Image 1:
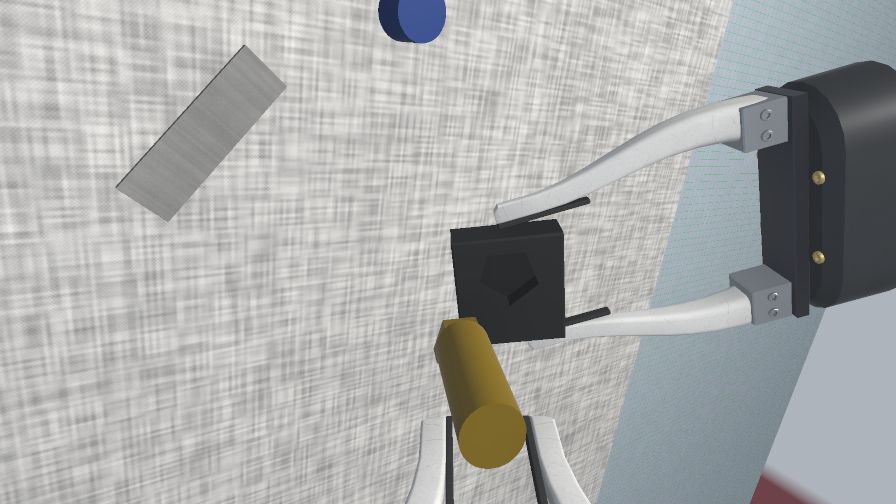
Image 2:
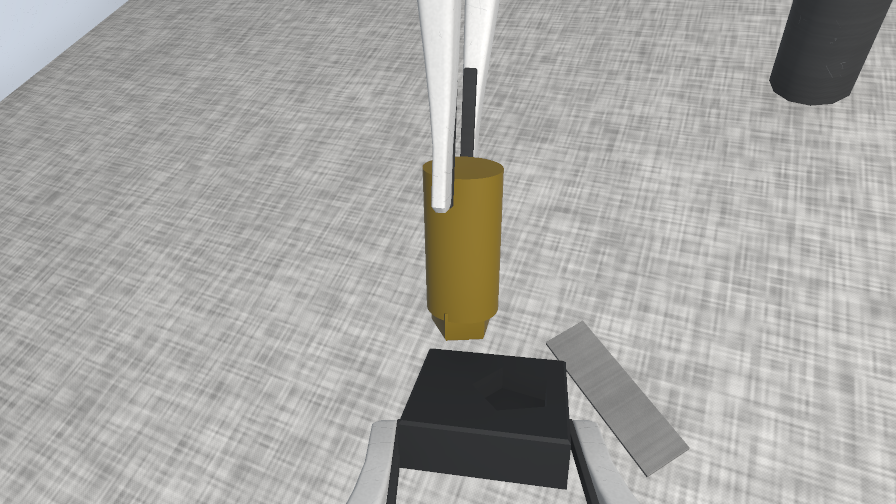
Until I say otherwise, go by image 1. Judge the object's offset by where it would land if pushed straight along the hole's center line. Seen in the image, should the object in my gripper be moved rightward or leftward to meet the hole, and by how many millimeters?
Rightward, 22.4 mm
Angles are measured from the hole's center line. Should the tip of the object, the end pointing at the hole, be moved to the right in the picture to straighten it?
Yes
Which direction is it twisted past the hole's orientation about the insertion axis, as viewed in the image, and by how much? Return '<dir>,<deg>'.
clockwise,4
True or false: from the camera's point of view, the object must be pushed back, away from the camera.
False
